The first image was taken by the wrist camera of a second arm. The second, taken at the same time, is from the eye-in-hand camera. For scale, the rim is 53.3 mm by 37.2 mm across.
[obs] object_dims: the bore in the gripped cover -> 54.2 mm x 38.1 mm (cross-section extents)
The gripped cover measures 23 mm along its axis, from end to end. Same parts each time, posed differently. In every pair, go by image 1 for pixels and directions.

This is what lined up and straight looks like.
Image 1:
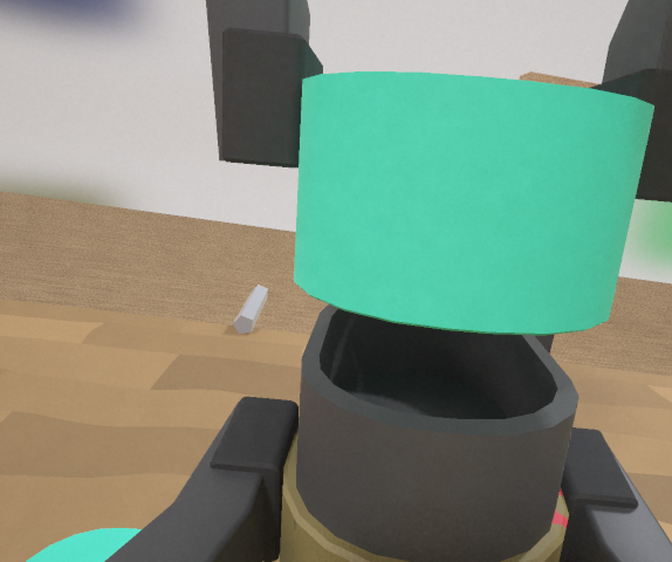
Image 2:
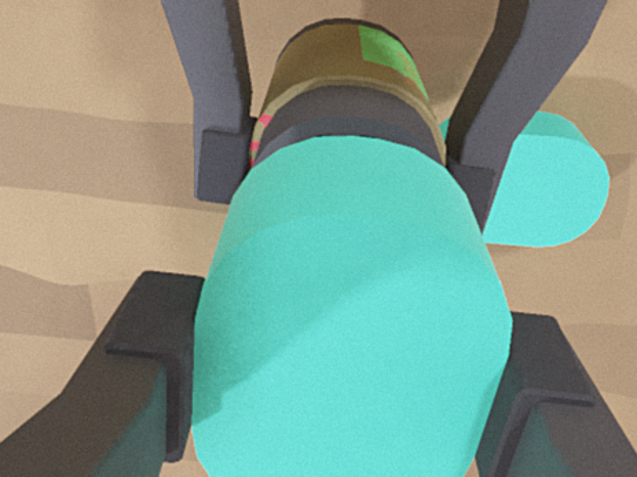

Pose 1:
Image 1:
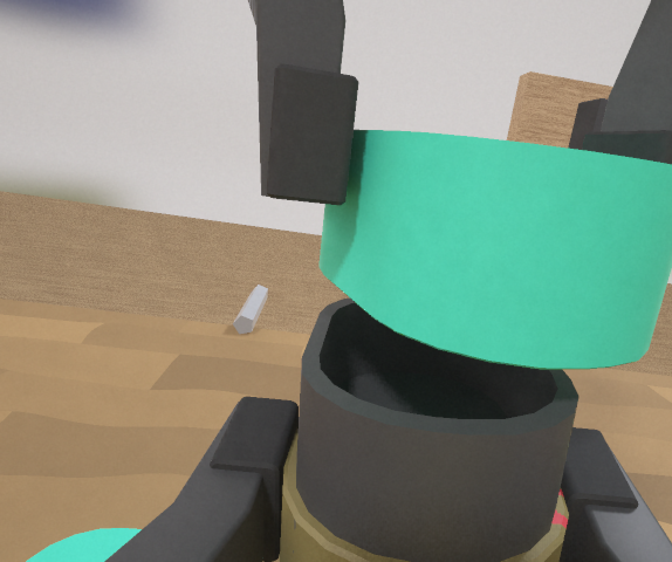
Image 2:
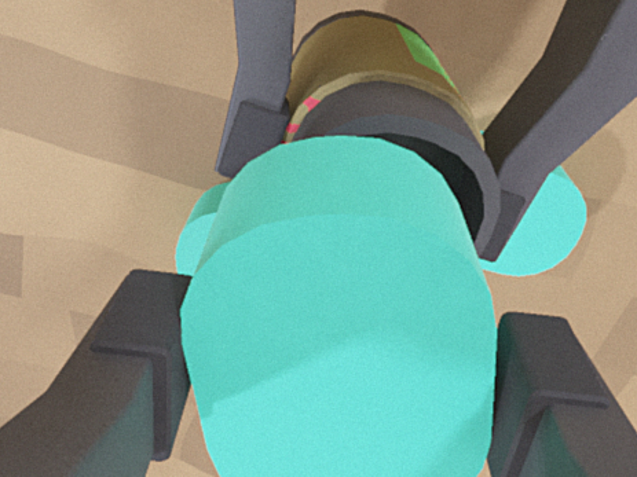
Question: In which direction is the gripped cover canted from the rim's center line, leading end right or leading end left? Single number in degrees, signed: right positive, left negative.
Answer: -2.3
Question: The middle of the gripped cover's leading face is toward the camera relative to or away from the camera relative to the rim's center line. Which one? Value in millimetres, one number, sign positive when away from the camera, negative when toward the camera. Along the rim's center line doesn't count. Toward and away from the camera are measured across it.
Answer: 4.8
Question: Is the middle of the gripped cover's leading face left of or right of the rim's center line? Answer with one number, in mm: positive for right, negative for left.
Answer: 3.9
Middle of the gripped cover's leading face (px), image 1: (461, 295)
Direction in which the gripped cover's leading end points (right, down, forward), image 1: [-0.13, 0.96, 0.25]

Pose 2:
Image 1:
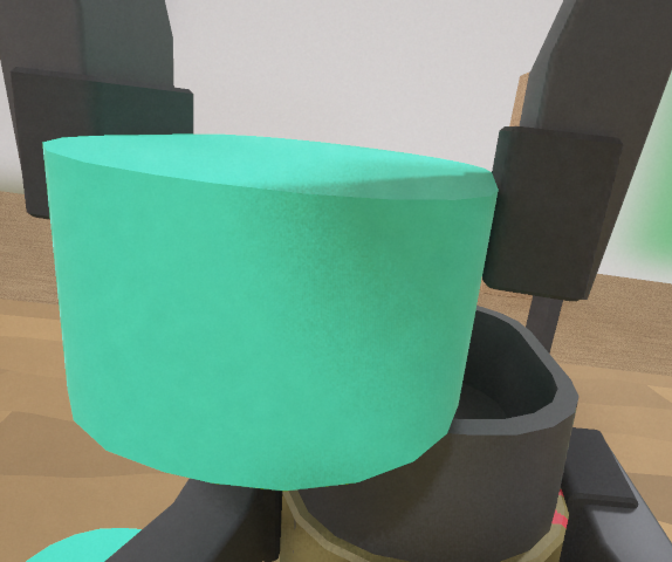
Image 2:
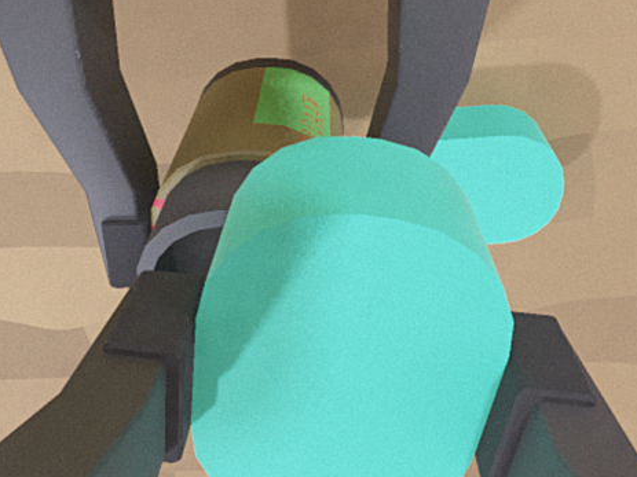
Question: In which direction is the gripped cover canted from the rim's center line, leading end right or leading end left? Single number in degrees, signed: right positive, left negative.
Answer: -1.5
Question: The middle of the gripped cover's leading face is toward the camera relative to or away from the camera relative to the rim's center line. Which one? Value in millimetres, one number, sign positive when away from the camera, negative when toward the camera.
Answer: -12.9
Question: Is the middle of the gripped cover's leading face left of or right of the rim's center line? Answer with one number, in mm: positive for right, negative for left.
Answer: -17.8
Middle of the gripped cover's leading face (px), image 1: (304, 337)
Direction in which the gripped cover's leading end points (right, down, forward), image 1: [-0.11, 0.94, 0.32]
